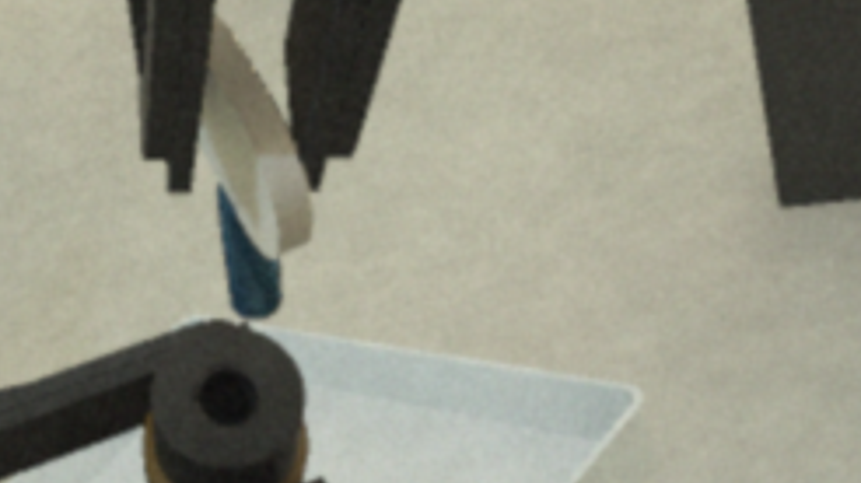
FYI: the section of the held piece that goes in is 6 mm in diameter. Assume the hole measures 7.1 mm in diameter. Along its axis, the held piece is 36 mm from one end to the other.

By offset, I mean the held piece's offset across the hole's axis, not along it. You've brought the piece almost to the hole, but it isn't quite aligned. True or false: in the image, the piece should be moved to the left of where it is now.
True

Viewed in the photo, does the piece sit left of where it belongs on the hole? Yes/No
No

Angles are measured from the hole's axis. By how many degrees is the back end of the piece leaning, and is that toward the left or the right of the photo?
6°, toward the left.

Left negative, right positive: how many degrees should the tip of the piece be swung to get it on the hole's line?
-6°

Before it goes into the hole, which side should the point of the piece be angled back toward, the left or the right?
It should be angled back toward the left.

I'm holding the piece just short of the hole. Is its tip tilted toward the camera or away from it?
Toward the camera.

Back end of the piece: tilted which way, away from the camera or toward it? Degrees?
Away from the camera, 7°

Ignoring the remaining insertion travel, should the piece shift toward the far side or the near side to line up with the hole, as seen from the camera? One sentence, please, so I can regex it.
It should shift toward the near side.

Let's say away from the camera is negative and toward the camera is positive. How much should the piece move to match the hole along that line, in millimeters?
+4.3 mm

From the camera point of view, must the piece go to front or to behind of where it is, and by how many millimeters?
To front, 4.3 mm
